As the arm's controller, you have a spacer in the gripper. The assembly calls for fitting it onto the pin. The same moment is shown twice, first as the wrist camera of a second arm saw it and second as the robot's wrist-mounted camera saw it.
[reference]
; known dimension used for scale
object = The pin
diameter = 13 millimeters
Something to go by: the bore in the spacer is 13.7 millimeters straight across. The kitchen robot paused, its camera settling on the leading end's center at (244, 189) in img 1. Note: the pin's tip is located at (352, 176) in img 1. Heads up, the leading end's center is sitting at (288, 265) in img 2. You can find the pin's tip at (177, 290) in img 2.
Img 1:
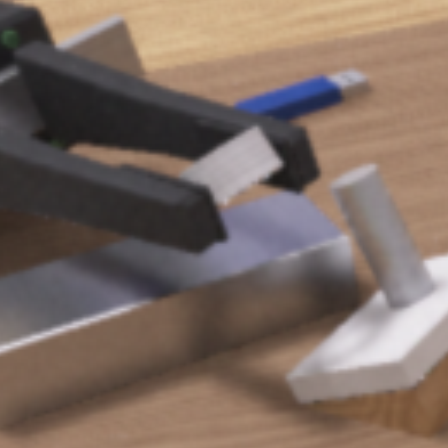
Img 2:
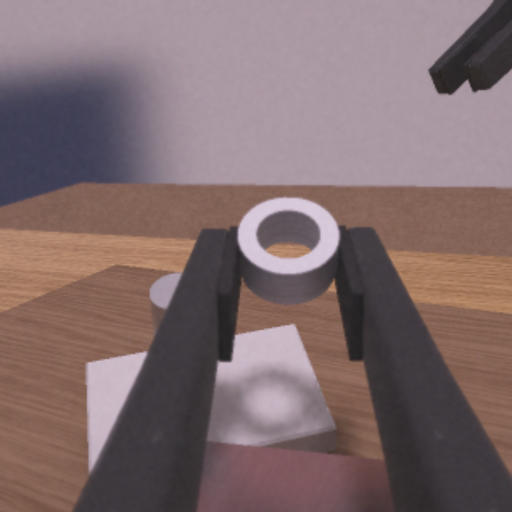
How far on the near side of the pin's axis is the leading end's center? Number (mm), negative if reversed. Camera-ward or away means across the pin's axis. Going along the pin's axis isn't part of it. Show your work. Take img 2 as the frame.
Img 2: leading end at (288, 265), pin at (177, 290)
Img 1: leading end at (244, 189), pin at (352, 176)
Let g be the gap along the axis, d the offset away from img 2's camera, and s the offset to the right in img 2
s ≈ 25.2 mm
In img 2 it looks 2.4 mm out along the axis: 0.77 g + 0.63 d - 0.06 s = 2.4
In img 1 it looks 8.0 mm out along the axis: 0.98 g - 0.16 d - 0.12 s = 8.0
Solving: g = 10.2 mm, d = -6.3 mm
Final answer: 6.3
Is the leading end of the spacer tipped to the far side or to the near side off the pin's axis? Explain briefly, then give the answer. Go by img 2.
If it were straight, the spacer would be seen about 52° from end-on
It's seen about 39° from end-on
Its tail end leans 52 - 39 = 13° to the near side, so its leading end points to the far side
Final answer: Far side
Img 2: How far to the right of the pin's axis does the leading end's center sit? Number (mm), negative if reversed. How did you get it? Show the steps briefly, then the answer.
Leading end at (288, 265), pin at (177, 290)
Gap along the axis ≈ 10.2 mm
Pushed straight on, it lands at (288, 301)
Its miss has a component of 110.0 px right
Scale that way ≈ 4.36 px/mm
Offset = 110.0 / 4.36 = 25.2 mm
Final answer: 25.2
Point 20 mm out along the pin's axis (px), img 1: (314, 102)
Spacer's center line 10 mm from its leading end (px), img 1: (219, 153)
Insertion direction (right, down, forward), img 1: [0.39, 0.84, 0.38]
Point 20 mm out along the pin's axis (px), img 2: (171, 219)
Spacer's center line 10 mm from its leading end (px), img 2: (288, 235)
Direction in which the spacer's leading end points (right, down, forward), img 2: [0.00, 0.77, 0.64]
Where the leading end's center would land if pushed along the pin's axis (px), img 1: (265, 228)
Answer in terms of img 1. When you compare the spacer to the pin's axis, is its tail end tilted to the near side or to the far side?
Far side
